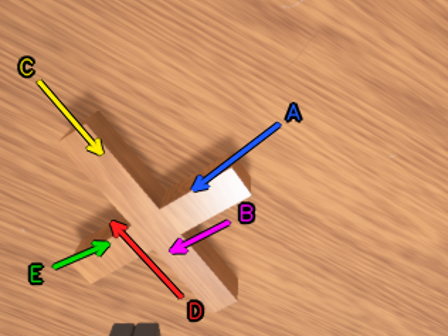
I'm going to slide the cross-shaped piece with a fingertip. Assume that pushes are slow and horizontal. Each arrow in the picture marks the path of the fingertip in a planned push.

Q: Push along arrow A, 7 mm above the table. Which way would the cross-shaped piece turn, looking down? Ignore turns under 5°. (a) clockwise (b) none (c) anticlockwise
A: b
